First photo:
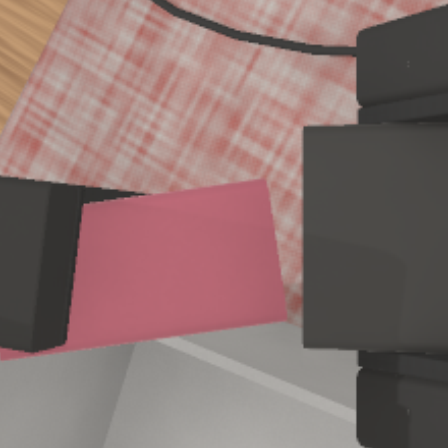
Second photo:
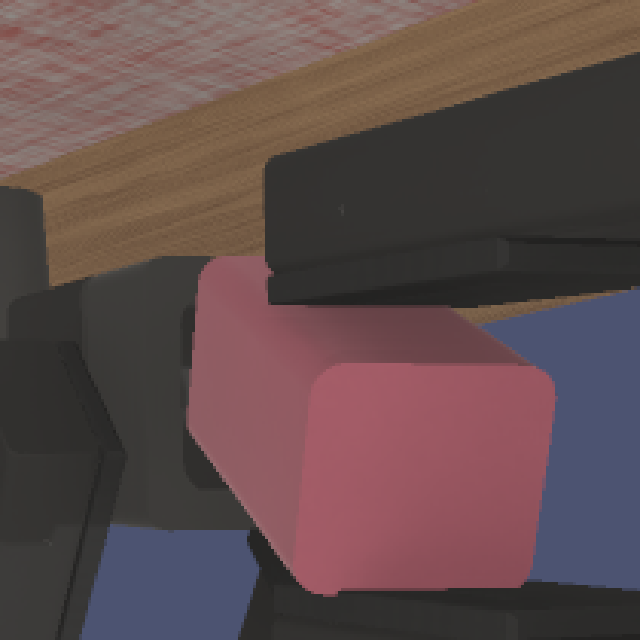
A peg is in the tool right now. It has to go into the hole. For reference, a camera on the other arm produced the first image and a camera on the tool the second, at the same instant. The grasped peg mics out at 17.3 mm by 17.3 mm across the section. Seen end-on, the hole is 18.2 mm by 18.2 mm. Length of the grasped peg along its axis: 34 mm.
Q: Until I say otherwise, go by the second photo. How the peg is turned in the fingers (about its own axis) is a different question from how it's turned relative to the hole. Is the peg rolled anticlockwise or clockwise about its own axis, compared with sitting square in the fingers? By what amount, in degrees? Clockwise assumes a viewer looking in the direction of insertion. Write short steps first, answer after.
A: Across its leading end, its midline runs from (281, 446) to (299, 256)
Square in the fingers, that would run from (283, 446) to (296, 256)
So it's rolled about 1° clockwise
Answer: 1° clockwise

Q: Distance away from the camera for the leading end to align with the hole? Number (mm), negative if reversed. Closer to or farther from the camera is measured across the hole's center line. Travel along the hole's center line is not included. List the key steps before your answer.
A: The second photo: leading end at (290, 352), hole at (275, 392)
The first photo: leading end at (268, 250), hole at (319, 237)
Let g be the gap along the axis, d the offset away from the second photo's camera, and s the offset downward in the second photo
s ≈ -3.4 mm
In the second photo it looks 1.5 mm out along the axis: 0.41 g + 0.91 d + 0.02 s = 1.5
In the first photo it looks 6.3 mm out along the axis: 0.99 g - 0.01 d + 0.15 s = 6.3
Solving: g = 6.9 mm, d = -1.4 mm
Answer: +1.4

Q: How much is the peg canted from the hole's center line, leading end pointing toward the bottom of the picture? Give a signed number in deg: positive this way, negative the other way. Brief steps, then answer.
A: Leading end at (290, 352)
30 mm back along its center line: (402, 462)
If it were straight, that would be at (468, 330)
The difference has a component of 124.8 px toward the bottom of the picture
At about 13.82 px/mm, that's 124.8 / 13.82 = 9.0 mm
Its rear end leans asin(9.0 / 30) = 17° that way, so its leading end points toward the top of the picture
Answer: -17

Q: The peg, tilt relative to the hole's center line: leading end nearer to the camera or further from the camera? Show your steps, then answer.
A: Leading end at (290, 352)
30 mm back along its center line: (402, 462)
If it were straight, that would be at (468, 330)
The difference has a component of 66.2 px nearer to the camera
At about 12.73 px/mm, that's 66.2 / 12.73 = 5.2 mm
Its rear end leans asin(5.2 / 30) = 10° that way, so its leading end points further from the camera
Answer: Further

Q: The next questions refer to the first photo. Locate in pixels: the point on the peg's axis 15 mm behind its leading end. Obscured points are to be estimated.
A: (148, 267)

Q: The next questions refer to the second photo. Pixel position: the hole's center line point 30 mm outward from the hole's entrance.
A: (441, 380)

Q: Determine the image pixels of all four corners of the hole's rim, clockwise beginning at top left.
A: (179, 293), (365, 294), (369, 490), (183, 493)

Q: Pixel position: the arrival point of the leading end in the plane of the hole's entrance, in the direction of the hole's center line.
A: (257, 356)

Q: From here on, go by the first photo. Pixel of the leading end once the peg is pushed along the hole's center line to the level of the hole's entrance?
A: (324, 250)
